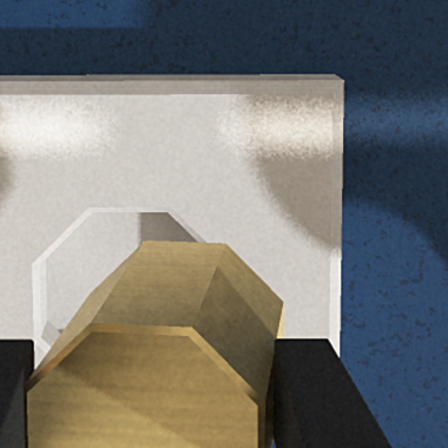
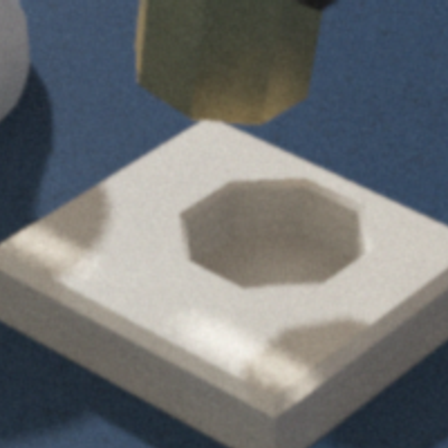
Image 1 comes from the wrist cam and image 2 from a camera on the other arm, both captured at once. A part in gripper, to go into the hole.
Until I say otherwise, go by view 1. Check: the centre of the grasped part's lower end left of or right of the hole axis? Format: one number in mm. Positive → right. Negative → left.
8.1

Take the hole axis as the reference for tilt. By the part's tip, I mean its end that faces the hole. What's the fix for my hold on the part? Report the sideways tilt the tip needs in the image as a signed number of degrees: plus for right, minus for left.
-9°

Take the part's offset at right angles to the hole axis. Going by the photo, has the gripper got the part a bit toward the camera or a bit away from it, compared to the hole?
A bit toward the camera, 3.5 mm.

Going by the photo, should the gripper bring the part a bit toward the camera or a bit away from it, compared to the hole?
A bit away from the camera, 3.5 mm.

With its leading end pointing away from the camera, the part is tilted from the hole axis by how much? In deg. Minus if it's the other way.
-2

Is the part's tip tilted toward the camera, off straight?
Yes.
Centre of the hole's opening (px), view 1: x=130, y=302
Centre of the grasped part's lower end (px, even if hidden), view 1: x=186, y=334
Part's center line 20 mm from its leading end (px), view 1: x=162, y=392
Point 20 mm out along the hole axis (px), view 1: x=125, y=343
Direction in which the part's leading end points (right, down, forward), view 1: [0.15, -0.17, 0.97]
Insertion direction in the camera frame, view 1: [0.00, -0.13, 0.99]
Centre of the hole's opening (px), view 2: x=275, y=231
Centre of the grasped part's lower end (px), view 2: x=220, y=74
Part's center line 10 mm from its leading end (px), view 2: x=228, y=16
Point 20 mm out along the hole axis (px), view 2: x=275, y=120
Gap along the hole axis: 26.1 mm
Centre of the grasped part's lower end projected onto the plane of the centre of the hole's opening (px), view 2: x=223, y=220
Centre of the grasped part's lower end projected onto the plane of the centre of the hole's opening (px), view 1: x=183, y=282
